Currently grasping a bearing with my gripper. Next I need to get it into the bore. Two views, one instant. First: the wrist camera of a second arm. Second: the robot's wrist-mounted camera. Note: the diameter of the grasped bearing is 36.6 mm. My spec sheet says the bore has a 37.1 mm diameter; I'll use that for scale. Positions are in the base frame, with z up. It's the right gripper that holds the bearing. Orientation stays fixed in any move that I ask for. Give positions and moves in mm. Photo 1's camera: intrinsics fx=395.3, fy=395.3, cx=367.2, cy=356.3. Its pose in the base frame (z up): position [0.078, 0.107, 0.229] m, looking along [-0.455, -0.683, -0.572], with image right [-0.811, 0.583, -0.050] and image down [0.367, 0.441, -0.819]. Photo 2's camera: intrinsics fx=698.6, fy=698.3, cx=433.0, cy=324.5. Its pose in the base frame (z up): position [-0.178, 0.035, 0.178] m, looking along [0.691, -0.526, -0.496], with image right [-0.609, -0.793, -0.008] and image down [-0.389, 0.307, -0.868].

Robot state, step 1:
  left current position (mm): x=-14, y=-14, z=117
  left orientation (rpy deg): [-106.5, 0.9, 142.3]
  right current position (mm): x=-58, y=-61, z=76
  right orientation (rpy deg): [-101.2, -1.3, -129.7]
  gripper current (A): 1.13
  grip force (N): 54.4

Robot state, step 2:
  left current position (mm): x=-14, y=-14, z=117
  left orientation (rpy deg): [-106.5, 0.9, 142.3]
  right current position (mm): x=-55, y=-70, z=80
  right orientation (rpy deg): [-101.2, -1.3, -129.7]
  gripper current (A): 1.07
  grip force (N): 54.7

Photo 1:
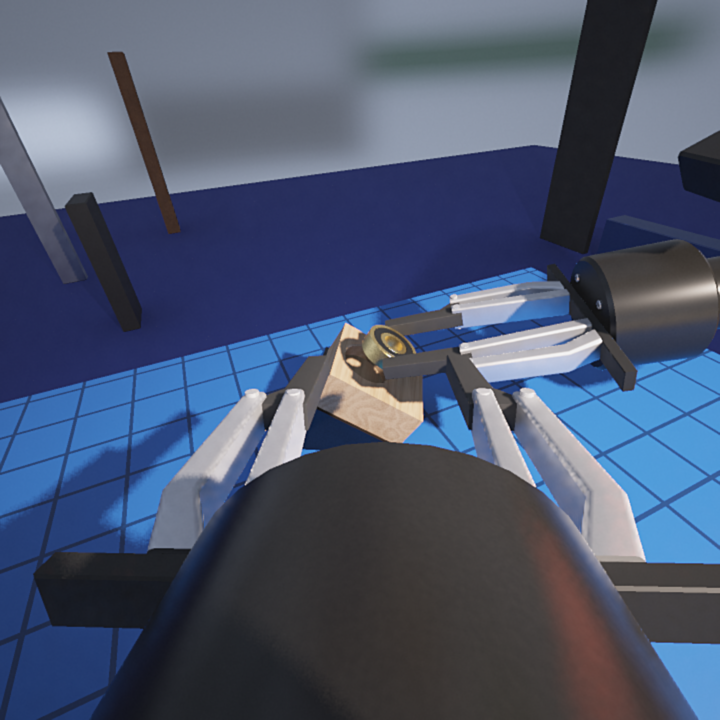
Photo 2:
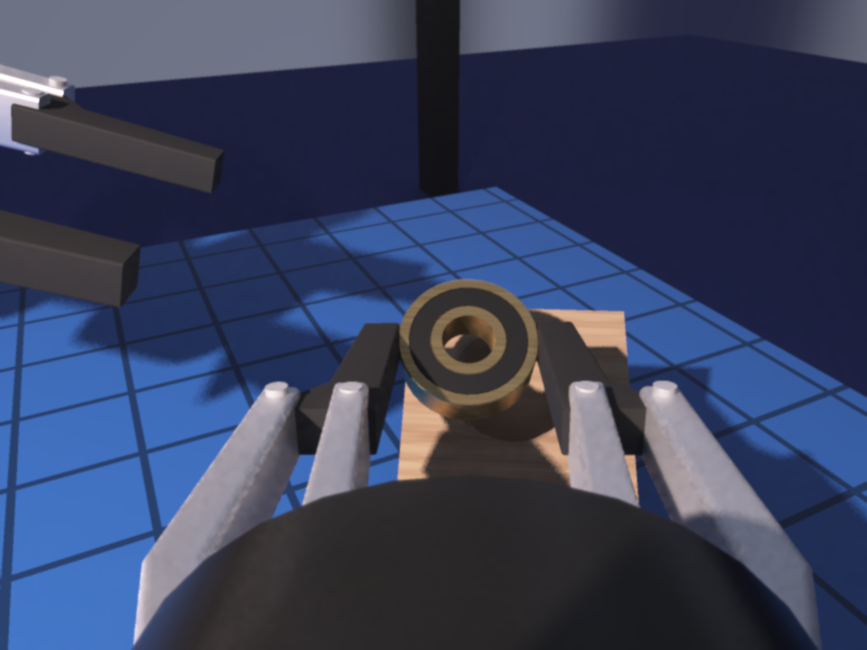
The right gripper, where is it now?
x=-55, y=-70, z=80

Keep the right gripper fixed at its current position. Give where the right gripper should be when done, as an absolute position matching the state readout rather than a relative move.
x=-55, y=-70, z=80
